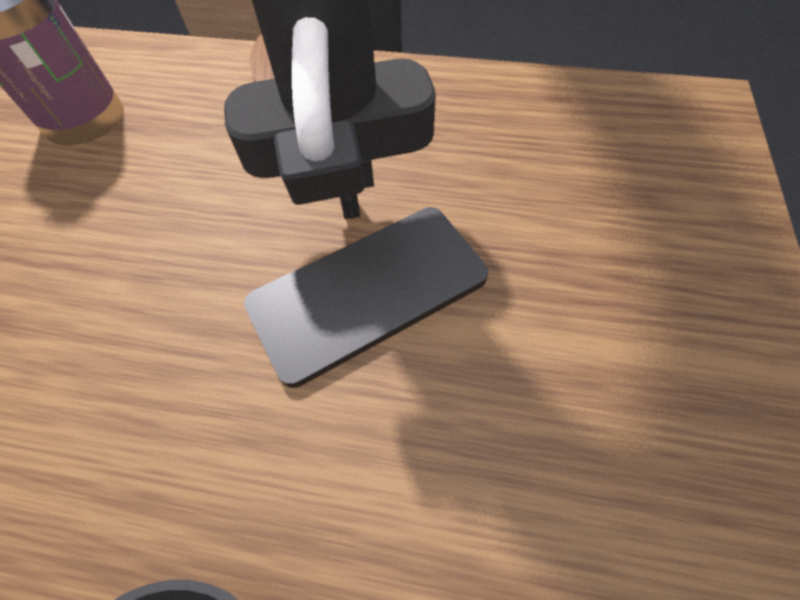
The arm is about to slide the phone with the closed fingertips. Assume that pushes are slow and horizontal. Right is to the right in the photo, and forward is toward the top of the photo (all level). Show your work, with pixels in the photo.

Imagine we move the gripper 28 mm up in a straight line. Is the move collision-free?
Path of the gripper's tip: (350, 207) to (344, 179)
Height above the table: 4 mm to 32 mm
Nothing is in the way.
Answer: Yes
